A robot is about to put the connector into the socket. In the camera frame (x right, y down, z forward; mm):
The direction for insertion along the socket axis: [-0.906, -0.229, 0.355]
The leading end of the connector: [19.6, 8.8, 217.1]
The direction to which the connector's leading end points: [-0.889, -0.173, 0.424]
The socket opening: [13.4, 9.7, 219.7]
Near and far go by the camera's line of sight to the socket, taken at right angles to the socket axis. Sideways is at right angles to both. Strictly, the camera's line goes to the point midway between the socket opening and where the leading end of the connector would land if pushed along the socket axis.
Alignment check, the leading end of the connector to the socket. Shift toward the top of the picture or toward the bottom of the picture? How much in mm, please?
2.4 mm down

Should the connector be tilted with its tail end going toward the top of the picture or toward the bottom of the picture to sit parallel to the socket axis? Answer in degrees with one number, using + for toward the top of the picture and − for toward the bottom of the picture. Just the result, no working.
-2.8

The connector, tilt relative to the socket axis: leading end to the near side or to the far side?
Far side

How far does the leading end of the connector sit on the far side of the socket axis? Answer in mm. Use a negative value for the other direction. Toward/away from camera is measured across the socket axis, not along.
-0.4
